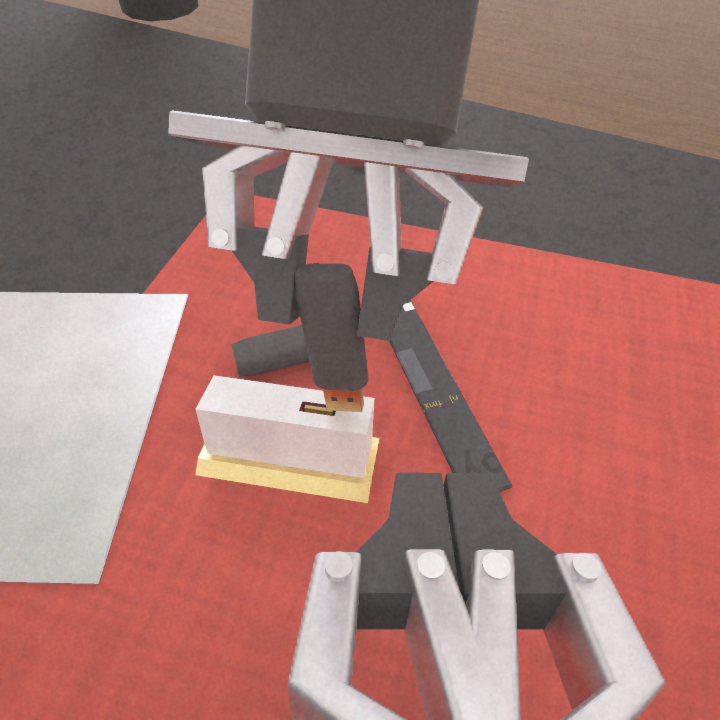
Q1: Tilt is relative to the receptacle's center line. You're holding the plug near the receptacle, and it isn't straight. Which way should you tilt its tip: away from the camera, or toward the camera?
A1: away
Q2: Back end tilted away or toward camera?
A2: away
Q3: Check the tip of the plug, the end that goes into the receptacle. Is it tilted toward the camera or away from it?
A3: Toward the camera
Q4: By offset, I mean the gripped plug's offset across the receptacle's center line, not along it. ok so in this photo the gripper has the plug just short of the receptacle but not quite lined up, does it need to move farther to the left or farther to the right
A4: farther to the left
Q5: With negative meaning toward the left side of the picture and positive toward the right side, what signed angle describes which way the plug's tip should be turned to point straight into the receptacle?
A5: -7°
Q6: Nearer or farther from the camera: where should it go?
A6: farther
